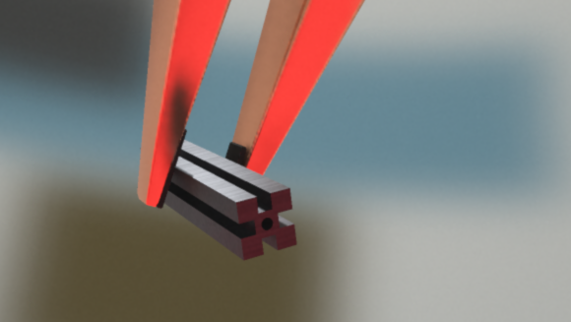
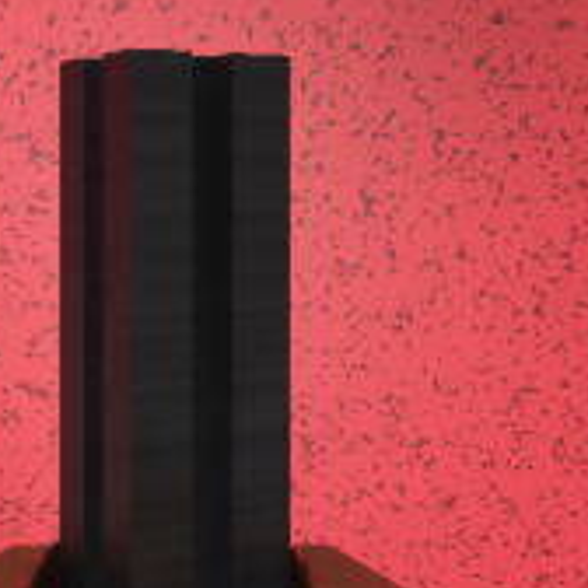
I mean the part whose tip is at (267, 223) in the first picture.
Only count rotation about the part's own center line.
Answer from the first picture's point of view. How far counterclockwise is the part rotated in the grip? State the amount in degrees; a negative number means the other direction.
27
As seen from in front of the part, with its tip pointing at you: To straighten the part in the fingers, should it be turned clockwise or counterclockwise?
Clockwise
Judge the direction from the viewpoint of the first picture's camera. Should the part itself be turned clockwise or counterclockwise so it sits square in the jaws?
Clockwise
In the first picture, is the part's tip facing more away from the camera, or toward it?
Toward
